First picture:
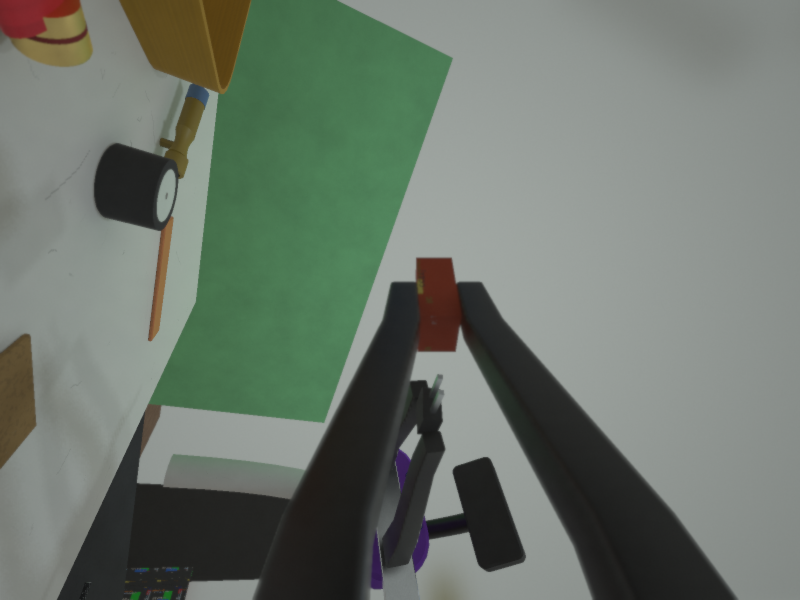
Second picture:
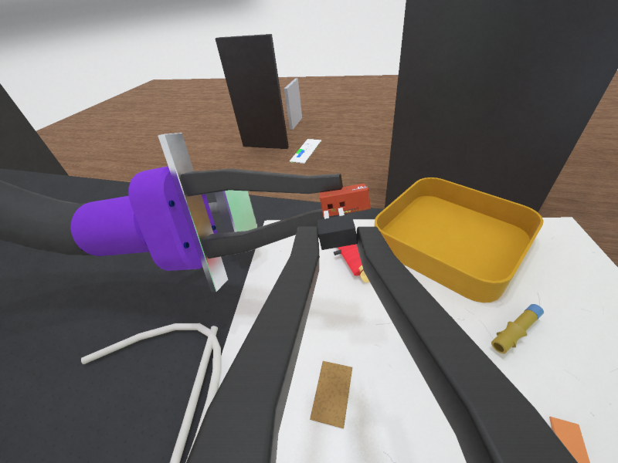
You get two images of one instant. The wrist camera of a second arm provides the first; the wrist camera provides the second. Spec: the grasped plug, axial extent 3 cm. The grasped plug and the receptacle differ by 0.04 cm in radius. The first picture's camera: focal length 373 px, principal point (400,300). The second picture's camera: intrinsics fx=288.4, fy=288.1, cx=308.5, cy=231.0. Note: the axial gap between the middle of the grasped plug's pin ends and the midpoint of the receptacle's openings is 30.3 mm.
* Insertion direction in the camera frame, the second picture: [0.03, -0.33, 0.94]
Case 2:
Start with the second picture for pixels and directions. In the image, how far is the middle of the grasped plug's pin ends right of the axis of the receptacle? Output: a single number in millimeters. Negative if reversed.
-3
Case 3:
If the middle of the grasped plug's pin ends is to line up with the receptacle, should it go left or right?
Right
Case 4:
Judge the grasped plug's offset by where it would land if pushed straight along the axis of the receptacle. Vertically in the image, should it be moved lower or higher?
Lower
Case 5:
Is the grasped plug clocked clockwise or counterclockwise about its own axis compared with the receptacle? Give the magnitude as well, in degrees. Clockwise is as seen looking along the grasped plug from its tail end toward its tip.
Counterclockwise, 1°
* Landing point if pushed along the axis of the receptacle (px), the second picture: (331,199)
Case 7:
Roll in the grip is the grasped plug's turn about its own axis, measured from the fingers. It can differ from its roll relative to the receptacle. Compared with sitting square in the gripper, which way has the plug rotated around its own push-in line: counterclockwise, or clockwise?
It has rotated counterclockwise, by 12 degrees.
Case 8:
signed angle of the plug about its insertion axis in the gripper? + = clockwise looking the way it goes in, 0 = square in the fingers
-12°
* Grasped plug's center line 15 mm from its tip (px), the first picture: (432,402)
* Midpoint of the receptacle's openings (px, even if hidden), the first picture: (433,333)
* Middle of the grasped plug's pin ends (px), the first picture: (440,384)
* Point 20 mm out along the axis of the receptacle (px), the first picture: (430,365)
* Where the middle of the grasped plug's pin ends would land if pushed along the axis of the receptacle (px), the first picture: (446,338)
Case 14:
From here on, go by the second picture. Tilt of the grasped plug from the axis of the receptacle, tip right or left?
Left
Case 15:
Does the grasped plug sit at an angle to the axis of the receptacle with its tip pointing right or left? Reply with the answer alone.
Left
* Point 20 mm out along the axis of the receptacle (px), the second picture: (338,214)
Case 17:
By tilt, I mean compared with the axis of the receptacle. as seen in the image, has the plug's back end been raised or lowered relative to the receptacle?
it's been lowered.
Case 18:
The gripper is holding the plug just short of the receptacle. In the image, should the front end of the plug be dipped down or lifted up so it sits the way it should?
down
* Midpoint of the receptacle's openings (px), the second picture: (336,205)
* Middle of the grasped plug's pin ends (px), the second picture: (333,211)
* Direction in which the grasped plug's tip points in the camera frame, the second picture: [0.00, -0.49, 0.87]
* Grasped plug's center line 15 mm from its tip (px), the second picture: (335,224)
